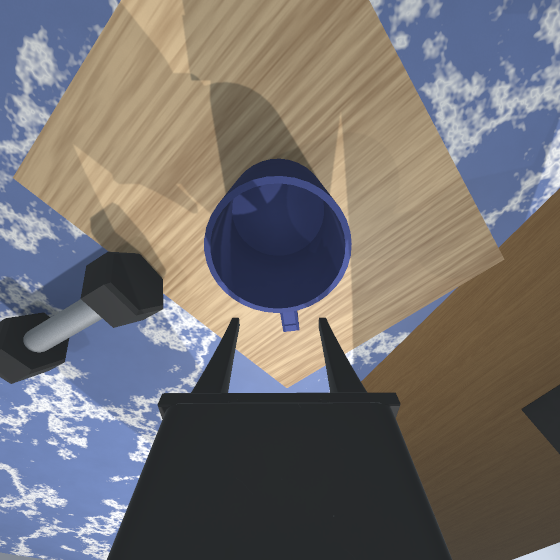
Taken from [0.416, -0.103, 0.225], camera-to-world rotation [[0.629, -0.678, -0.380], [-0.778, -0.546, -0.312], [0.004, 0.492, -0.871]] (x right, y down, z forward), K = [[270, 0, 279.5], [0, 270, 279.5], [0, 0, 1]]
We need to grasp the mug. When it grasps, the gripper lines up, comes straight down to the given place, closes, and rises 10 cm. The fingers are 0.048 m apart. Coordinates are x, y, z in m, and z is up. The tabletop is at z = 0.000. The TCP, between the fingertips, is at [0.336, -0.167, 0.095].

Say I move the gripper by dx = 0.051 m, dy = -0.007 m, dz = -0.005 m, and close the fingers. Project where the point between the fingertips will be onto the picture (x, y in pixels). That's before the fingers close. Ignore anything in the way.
[346, 265]

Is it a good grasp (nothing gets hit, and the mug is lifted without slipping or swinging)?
No
